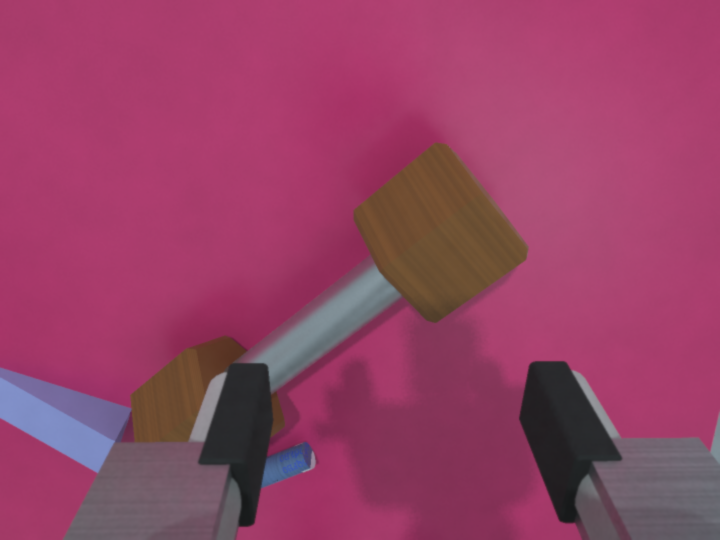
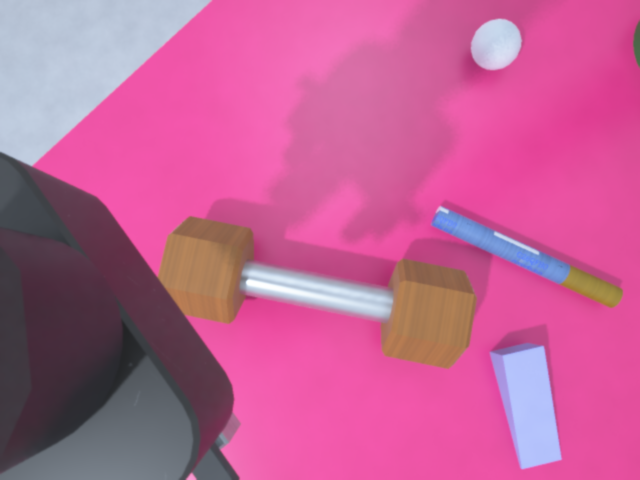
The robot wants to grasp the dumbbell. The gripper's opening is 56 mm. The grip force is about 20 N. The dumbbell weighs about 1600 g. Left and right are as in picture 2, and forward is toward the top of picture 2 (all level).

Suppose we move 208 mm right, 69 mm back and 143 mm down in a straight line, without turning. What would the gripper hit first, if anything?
The dumbbell
